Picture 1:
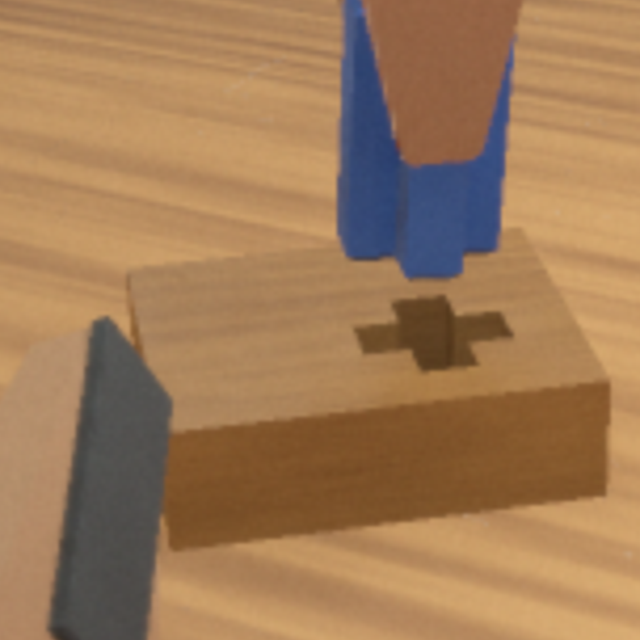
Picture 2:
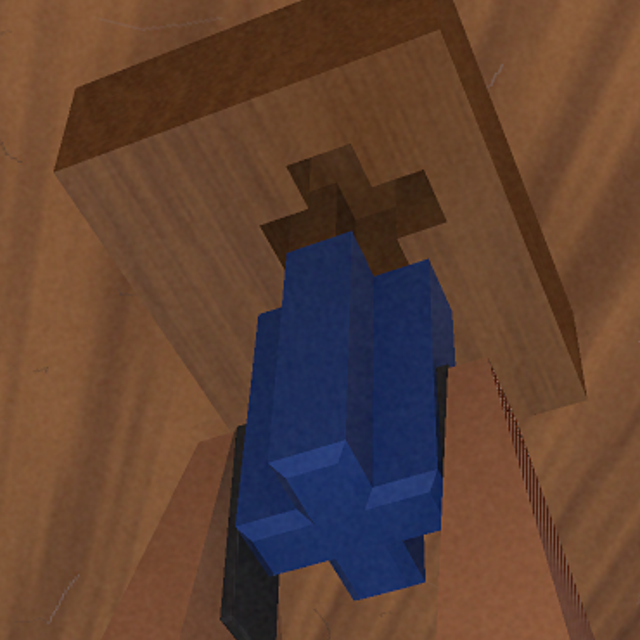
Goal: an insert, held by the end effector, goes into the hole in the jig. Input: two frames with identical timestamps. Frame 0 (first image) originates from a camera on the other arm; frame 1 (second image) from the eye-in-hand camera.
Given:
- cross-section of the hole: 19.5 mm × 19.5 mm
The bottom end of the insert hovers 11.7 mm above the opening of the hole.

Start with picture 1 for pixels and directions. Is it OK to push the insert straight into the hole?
No. Swing the insert's rear end 4° left, pivoting on its leading end. Move the insert 2.0 mm right. Then slide it straight in.
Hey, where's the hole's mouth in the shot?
(433, 332)
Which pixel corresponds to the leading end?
(416, 249)
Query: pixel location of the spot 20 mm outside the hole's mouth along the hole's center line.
(431, 189)
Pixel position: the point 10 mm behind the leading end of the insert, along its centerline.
(420, 176)
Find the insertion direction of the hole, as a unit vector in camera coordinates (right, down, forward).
[0.01, 0.88, 0.48]
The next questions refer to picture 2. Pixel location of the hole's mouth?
(353, 223)
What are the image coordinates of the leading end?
(355, 306)
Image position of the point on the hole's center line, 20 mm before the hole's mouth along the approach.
(352, 344)
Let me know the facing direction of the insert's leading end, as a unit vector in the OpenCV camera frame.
[0.01, -0.69, 0.72]
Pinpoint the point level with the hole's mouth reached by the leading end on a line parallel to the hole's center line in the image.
(355, 238)
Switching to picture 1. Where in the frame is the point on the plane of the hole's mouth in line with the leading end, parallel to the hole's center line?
(417, 332)
